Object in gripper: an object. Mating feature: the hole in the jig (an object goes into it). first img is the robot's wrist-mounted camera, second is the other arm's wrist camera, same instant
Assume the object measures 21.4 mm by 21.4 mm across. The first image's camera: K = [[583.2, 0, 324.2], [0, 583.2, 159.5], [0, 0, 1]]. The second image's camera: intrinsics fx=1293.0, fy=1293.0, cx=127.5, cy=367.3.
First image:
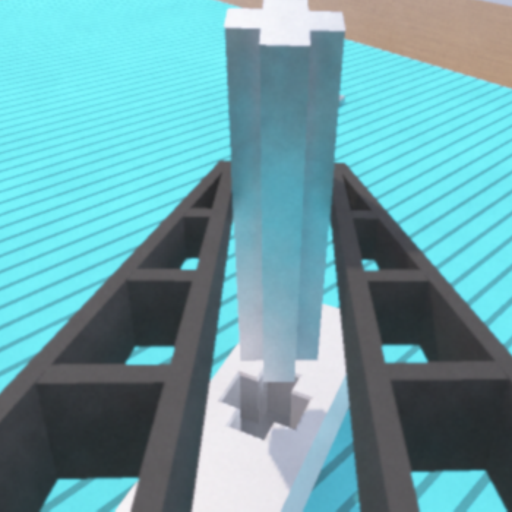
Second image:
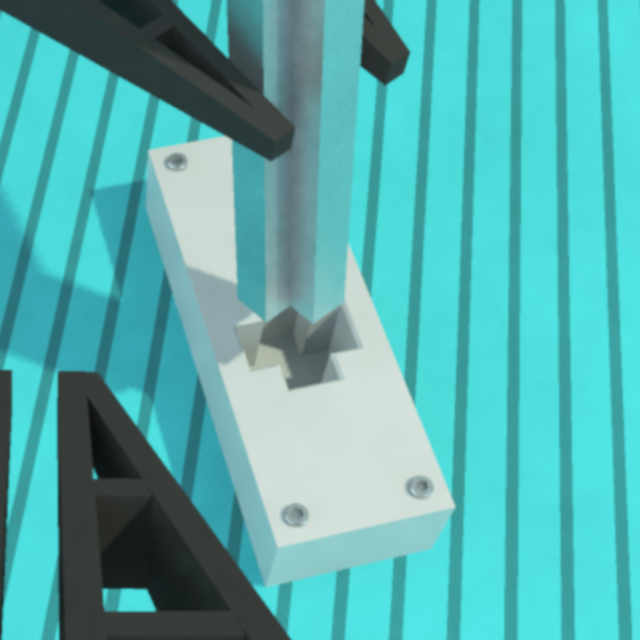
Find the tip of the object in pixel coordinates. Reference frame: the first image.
(279, 347)
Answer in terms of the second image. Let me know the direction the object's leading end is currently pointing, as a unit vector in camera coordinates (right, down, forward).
[0.09, 0.59, 0.80]
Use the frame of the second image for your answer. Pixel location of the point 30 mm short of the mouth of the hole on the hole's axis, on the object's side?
(317, 255)
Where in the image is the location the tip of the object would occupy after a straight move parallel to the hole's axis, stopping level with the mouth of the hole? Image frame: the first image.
(279, 403)
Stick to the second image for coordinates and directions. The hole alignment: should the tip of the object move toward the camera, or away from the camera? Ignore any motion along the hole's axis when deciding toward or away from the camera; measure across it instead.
Away
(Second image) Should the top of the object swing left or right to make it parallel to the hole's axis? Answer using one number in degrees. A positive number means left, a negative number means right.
-8
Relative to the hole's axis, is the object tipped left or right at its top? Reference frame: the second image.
Left
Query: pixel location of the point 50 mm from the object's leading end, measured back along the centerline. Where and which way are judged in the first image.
(281, 214)
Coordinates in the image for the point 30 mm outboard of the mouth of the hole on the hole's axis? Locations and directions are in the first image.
(264, 324)
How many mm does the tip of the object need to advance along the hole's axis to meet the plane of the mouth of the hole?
22.5 mm
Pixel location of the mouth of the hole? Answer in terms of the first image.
(265, 399)
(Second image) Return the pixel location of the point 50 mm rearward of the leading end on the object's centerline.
(294, 92)
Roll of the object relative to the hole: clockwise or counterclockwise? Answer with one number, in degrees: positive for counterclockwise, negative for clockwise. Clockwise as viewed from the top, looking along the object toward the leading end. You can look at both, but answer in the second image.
25
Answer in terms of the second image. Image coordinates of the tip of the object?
(291, 282)
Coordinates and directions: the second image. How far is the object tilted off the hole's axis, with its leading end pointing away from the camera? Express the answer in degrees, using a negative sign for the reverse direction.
-5
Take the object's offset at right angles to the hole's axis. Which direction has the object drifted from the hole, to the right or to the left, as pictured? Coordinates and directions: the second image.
It has drifted to the left.
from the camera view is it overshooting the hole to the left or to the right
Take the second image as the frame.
to the left
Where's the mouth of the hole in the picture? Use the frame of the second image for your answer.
(297, 335)
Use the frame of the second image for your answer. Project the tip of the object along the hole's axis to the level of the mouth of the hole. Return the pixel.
(278, 340)
